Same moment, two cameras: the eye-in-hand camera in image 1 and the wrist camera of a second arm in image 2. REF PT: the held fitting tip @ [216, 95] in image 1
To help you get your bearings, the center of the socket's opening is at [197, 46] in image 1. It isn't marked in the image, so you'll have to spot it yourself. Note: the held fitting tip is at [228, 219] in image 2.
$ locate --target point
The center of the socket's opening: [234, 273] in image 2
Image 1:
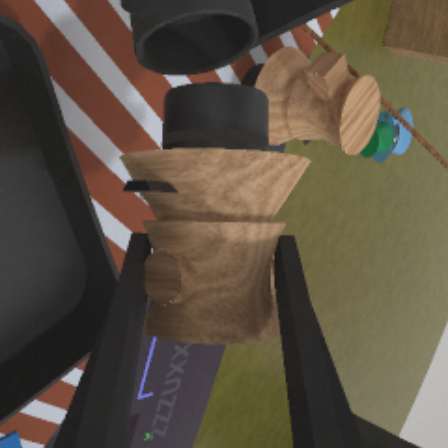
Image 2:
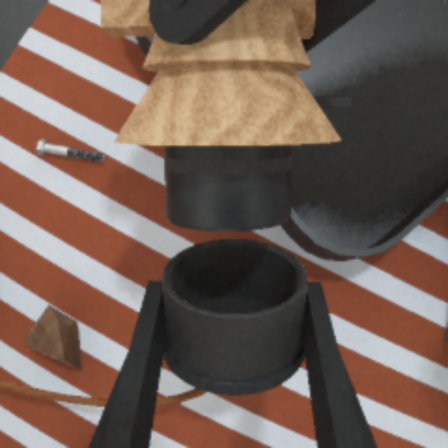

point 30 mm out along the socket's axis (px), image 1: [215, 133]
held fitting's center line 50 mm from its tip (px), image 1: [213, 261]
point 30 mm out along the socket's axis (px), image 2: [235, 171]
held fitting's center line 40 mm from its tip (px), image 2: [227, 61]
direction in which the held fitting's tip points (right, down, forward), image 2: [0.01, 1.00, 0.10]
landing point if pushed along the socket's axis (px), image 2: [227, 276]
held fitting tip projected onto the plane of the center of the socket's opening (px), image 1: [205, 45]

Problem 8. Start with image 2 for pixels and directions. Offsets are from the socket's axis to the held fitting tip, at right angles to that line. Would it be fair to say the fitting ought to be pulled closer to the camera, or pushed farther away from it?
pushed

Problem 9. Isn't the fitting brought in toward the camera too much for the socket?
Yes

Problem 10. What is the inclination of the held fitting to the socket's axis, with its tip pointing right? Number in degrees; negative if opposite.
1

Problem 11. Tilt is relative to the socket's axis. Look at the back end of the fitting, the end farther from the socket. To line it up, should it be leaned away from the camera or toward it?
Toward it

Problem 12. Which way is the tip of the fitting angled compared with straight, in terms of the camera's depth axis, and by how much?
Toward the camera, 16°

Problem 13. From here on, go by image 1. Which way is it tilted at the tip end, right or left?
right

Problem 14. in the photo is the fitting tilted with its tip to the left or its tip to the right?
right
